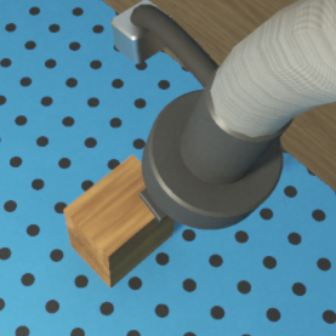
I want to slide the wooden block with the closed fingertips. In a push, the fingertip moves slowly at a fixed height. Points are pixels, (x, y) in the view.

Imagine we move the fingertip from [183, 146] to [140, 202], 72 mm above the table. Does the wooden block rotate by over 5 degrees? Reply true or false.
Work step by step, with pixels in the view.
In the view, it goes mostly down.
The center of mass is at [121, 223]. Projected to the push's height, it's at [121, 207].
The push's line passes right of the center of mass.
Pushing down, right of the center of mass, turns it clockwise.
Answer: true
